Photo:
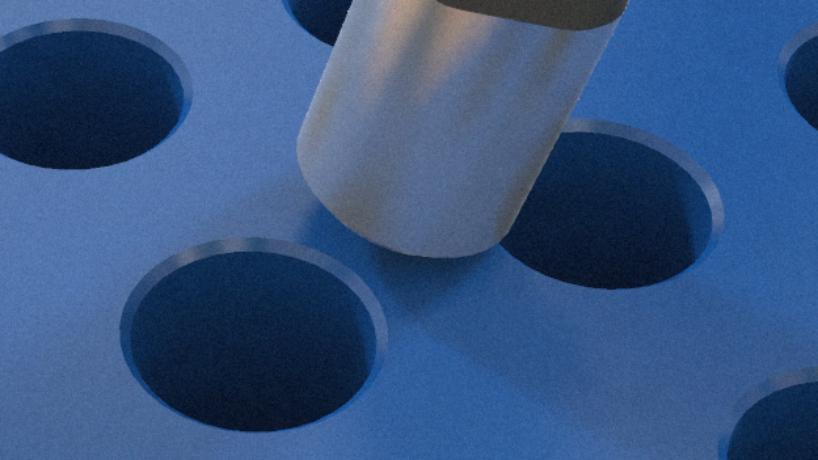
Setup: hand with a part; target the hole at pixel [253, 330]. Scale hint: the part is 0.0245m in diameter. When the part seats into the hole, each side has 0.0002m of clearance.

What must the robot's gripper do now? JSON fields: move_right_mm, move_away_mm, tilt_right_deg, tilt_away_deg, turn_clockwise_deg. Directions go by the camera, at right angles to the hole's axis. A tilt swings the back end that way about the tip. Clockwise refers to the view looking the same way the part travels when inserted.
{"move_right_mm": -14.0, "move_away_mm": -20.0, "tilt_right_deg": -15, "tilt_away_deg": -1, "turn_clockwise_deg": 0}
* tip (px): (400, 187)
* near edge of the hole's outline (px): (243, 424)
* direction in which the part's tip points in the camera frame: [-0.26, 0.71, 0.66]
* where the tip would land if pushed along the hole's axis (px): (398, 206)
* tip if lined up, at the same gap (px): (254, 311)
